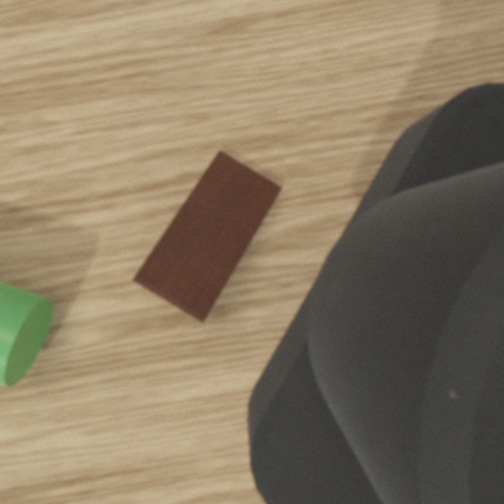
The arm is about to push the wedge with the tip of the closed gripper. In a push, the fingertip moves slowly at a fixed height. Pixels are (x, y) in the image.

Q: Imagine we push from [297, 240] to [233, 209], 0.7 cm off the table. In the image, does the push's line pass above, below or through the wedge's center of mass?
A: Above it

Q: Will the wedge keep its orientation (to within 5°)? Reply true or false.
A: false
